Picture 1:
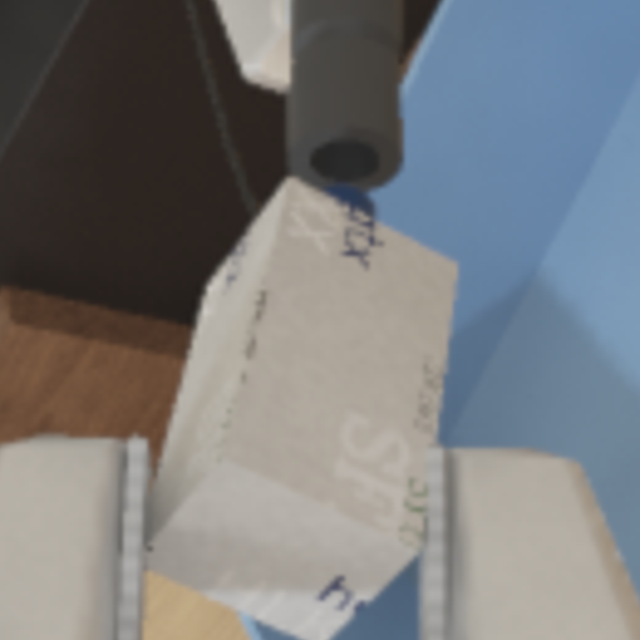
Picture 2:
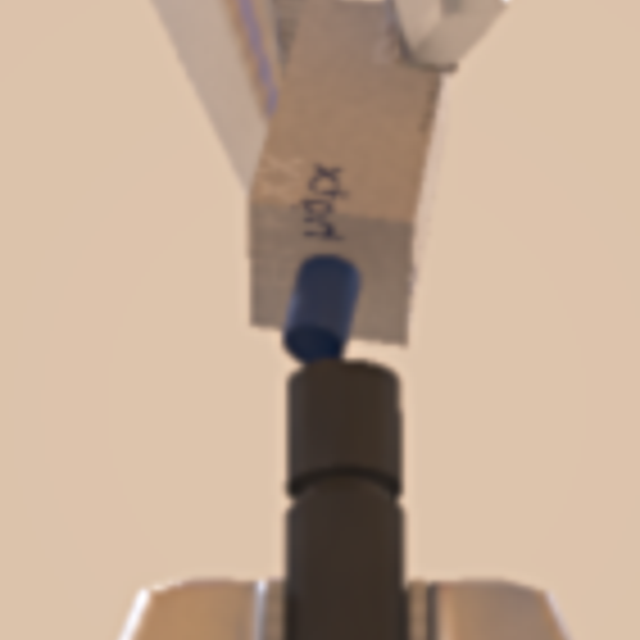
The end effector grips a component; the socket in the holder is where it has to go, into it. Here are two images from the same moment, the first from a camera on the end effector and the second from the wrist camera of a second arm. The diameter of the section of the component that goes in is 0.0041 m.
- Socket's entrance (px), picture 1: (345, 161)
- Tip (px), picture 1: (344, 209)
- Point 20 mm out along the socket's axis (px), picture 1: (343, 452)
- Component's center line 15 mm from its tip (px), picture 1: (309, 382)
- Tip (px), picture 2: (313, 346)
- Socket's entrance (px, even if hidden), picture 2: (343, 385)
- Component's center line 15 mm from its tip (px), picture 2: (351, 181)
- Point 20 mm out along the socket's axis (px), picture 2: (341, 117)
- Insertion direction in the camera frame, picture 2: [0.01, 0.89, -0.45]
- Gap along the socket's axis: 2.2 mm
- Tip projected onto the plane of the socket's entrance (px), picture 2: (313, 378)
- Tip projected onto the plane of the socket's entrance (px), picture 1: (344, 180)

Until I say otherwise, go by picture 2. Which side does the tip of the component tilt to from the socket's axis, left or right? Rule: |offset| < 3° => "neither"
Left

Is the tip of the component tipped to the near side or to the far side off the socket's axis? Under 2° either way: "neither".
Near side

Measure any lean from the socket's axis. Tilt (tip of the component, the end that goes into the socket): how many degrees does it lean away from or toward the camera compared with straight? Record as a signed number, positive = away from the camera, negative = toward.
-14°

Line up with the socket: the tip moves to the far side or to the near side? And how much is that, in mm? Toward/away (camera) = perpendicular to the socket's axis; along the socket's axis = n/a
1.0 mm to the far side

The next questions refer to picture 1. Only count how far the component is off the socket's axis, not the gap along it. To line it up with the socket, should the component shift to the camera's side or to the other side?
the camera's side

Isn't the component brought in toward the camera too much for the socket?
No
